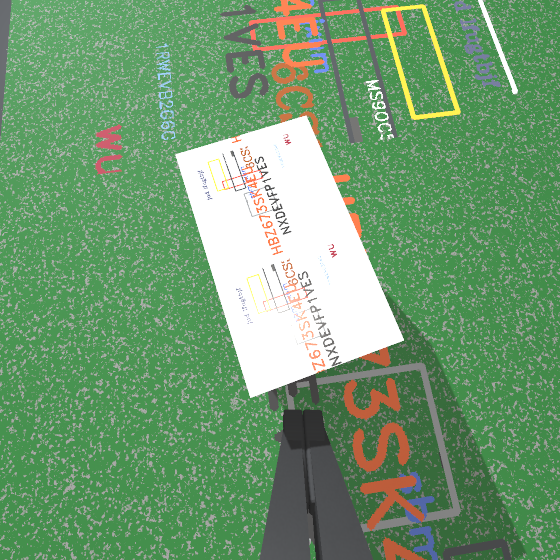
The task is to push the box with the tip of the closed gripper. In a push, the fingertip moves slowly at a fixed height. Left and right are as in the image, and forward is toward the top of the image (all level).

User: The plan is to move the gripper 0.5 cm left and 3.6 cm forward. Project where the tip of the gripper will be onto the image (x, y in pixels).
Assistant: (291, 333)

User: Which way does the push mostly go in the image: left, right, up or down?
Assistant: up

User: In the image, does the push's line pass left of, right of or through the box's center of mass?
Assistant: Through it

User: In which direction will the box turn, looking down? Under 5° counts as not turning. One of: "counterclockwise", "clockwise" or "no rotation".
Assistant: no rotation
